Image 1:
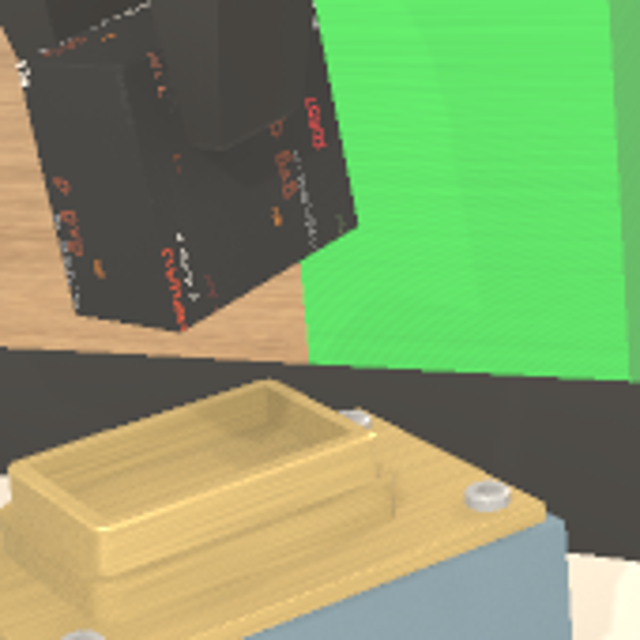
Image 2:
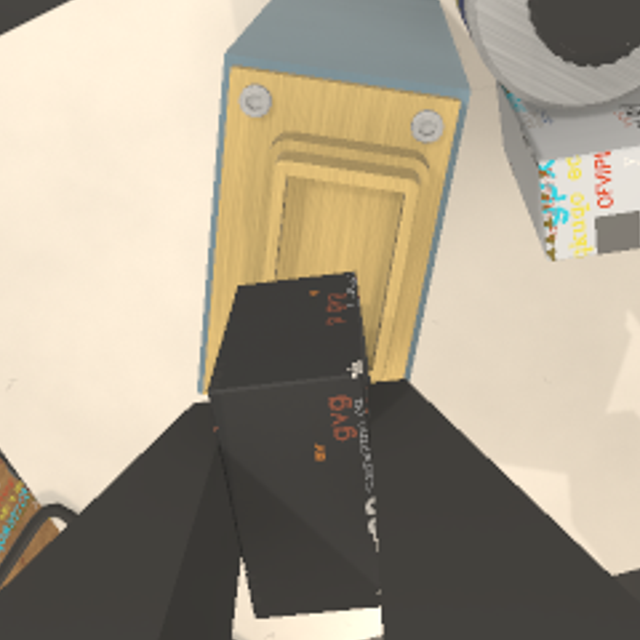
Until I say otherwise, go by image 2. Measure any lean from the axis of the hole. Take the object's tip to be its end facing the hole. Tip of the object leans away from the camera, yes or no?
Yes
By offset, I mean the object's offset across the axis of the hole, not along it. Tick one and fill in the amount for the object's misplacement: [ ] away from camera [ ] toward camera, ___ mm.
Away from camera, 7.0 mm
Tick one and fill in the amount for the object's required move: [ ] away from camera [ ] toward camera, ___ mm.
Toward camera, 7.0 mm
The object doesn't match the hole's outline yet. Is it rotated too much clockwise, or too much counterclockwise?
It's rotated too much counterclockwise.
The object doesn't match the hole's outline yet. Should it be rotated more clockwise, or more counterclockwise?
It should be rotated more clockwise.
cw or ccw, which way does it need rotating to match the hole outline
cw
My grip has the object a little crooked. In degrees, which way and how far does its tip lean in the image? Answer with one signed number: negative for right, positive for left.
2.6°
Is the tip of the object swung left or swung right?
It's swung left.
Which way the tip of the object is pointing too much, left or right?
It points too much to the left.
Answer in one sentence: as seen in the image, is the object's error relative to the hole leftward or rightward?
Its error is leftward.
